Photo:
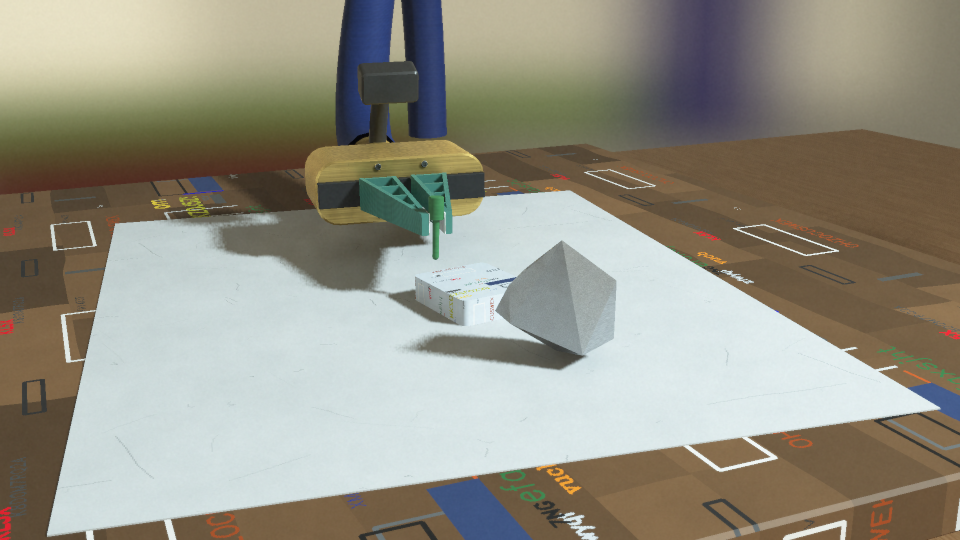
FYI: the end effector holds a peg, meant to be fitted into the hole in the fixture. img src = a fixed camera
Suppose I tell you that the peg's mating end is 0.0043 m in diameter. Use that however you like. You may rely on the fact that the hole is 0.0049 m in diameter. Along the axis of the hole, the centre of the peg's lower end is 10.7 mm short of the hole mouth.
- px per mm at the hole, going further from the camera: 0.5
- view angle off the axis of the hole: 73°
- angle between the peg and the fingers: 88°
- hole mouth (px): (436, 275)
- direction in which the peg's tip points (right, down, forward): [-0.02, 0.97, 0.25]
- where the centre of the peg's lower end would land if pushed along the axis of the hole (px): (435, 275)
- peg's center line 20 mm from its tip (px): (435, 229)
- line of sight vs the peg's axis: 76°
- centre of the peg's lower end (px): (435, 259)
